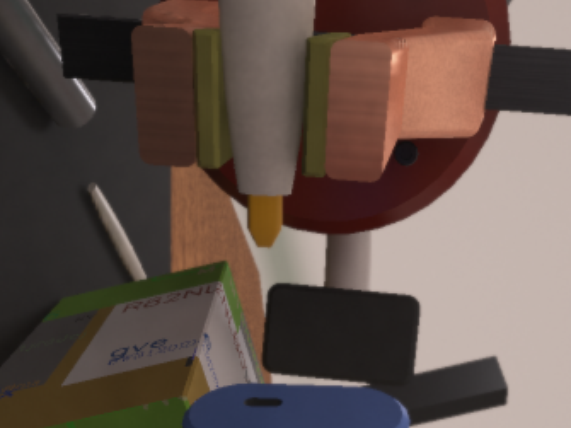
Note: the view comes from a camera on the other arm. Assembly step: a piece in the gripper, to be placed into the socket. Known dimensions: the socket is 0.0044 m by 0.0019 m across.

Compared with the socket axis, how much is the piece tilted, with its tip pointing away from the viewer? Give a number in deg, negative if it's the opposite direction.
1.0
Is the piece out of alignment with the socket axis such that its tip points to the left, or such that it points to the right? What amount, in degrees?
3.9 degrees left
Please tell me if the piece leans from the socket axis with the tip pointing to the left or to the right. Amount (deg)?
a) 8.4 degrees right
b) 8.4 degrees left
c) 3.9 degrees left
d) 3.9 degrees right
c
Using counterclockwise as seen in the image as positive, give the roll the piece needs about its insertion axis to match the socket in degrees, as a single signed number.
-11.7
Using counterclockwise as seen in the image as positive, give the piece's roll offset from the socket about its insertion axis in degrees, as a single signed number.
11.7
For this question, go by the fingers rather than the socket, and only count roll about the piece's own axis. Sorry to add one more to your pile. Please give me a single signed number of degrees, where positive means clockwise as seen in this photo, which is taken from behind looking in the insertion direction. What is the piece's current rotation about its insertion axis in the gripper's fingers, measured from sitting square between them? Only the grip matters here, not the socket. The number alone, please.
-11.6
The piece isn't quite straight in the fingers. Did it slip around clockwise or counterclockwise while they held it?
It slipped around counterclockwise, 11.6 degrees.
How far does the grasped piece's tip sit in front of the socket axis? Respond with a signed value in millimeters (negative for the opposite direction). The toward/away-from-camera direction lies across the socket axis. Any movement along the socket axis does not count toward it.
-10.3
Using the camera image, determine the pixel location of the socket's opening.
(263, 402)
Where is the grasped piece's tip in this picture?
(264, 246)
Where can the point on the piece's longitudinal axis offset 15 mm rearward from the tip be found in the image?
(265, 112)
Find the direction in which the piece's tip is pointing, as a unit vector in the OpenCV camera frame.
[-0.06, 0.90, 0.43]
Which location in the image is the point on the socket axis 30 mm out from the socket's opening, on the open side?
(244, 122)
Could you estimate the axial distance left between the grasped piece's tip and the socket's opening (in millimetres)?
14.8
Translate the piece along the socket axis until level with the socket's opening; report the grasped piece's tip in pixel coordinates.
(271, 360)
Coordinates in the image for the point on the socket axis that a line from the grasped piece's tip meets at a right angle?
(254, 276)
